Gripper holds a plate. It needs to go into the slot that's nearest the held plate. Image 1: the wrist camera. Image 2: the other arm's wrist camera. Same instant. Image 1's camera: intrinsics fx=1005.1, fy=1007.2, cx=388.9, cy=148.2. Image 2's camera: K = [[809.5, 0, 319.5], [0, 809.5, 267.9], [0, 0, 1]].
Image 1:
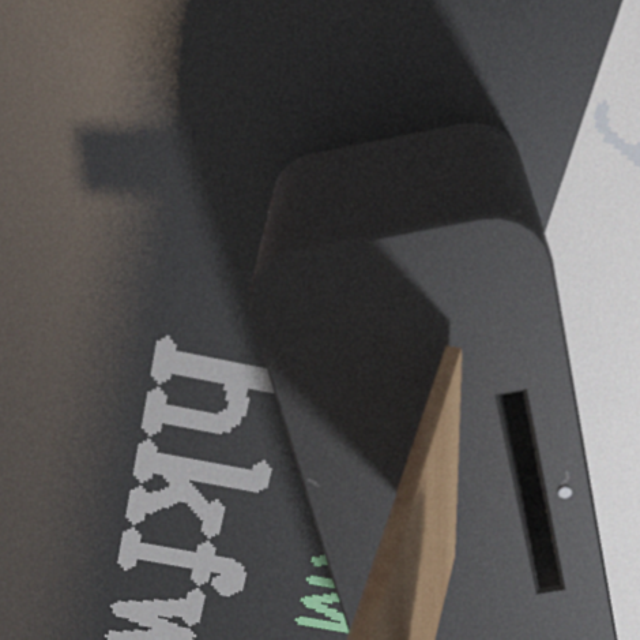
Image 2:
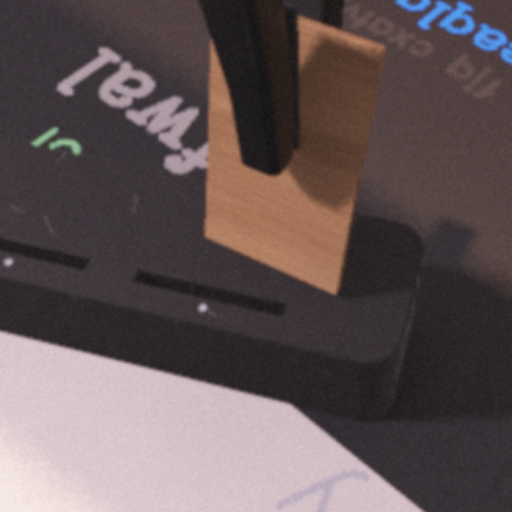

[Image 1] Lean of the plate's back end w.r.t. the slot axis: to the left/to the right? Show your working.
Leading end at (451, 454)
30 mm back along its center line: (409, 603)
If it were straight, that would be at (465, 611)
The difference has a component of 54.3 px to the left
At about 7.81 px/mm, that's 54.3 / 7.81 = 7.0 mm
Its back end leans asin(7.0 / 30) = 13° that way, so its leading end points to the right
=> Left
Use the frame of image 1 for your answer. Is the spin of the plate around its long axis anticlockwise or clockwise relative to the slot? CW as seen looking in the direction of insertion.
Clockwise
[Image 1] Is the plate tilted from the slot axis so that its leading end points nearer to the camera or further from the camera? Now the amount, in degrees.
Further, 3°
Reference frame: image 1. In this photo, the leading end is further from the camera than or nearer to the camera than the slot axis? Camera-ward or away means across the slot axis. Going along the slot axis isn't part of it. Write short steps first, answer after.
Image 1: leading end at (451, 454), slot at (531, 496)
Image 2: leading end at (271, 263), slot at (210, 291)
Let g be the gap along the axis, d the offset away from image 1's camera, and s the offset to the right in image 1
s ≈ -11.7 mm
In image 1 it looks -8.0 mm out along the axis: 0.67 g + 0.74 d + 0.04 s = -8.0
In image 2 it looks 17.1 mm across the axis (right is positive): -0.83 d - 0.55 s = 17.1
Solving: g = 3.0 mm, d = -12.8 mm
=> Nearer
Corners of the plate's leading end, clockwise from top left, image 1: (446, 344), (461, 346), (454, 554), (441, 552)
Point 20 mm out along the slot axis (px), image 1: (550, 595)
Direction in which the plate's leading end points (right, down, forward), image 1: [0.23, -0.36, 0.90]
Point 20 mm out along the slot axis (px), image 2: (200, 247)
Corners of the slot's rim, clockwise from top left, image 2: (140, 269), (286, 302), (282, 315), (134, 280)
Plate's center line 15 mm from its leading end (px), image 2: (275, 220)
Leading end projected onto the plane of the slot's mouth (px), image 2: (271, 269)
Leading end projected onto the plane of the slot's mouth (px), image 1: (450, 442)
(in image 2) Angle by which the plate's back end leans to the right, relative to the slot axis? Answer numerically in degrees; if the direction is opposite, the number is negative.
9
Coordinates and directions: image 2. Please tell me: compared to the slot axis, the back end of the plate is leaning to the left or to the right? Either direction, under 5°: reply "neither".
Right
